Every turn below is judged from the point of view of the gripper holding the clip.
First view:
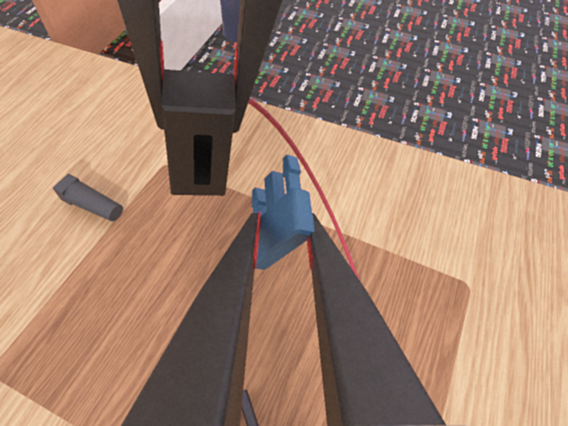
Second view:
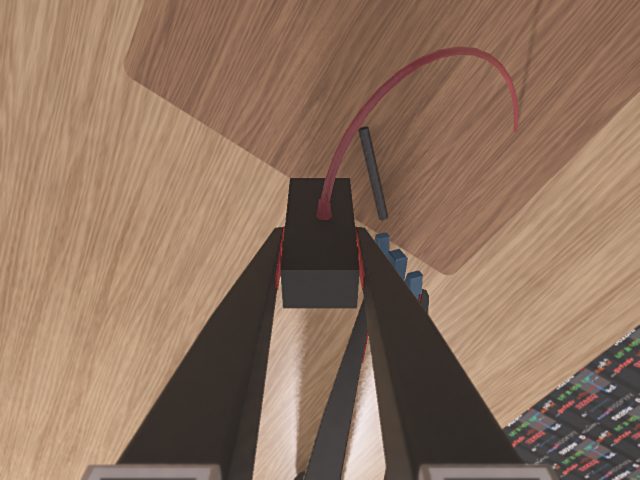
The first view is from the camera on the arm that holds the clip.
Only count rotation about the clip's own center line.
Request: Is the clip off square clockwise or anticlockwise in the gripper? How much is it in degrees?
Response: clockwise, 31.5°
